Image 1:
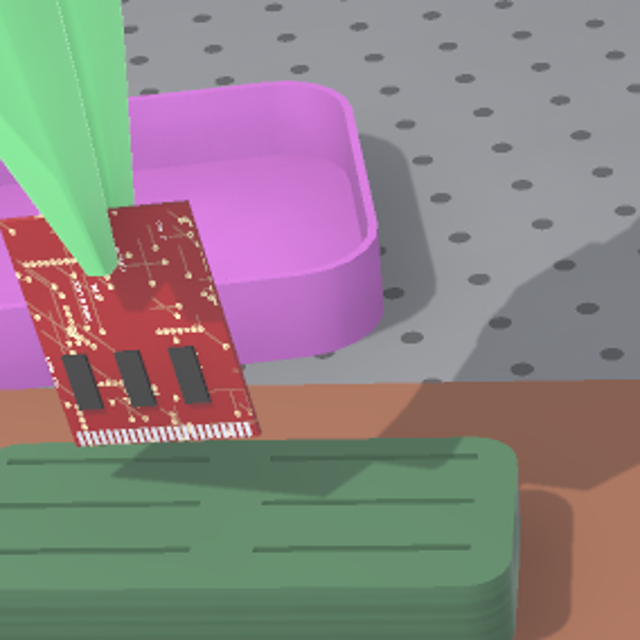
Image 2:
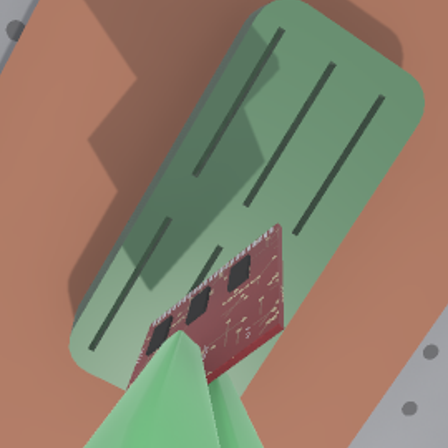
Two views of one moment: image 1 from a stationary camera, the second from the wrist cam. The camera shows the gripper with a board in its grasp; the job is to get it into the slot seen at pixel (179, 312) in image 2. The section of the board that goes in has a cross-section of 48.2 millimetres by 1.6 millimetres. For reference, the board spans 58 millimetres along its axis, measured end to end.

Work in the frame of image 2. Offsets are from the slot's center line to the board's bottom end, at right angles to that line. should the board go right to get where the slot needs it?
no

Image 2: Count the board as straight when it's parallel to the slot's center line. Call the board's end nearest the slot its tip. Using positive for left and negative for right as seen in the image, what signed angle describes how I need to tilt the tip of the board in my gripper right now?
13°

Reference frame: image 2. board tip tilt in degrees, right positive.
13

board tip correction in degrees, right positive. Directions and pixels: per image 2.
-13

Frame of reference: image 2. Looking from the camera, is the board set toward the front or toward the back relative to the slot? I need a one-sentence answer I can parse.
It is set toward the front.

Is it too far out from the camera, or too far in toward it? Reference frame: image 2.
Too far in toward the camera, 14 mm.

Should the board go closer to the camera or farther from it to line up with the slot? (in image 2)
Farther

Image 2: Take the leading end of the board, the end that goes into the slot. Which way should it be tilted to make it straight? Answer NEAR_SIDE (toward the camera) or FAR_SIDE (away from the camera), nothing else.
FAR_SIDE

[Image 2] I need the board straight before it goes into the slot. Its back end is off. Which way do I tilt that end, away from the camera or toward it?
Toward the camera.

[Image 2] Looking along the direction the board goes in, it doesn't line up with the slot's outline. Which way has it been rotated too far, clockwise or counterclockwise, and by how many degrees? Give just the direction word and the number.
clockwise 16

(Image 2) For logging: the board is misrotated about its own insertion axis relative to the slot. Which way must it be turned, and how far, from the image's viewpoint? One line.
counterclockwise 16 degrees

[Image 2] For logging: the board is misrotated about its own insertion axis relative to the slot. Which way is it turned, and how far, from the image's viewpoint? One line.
clockwise 16 degrees
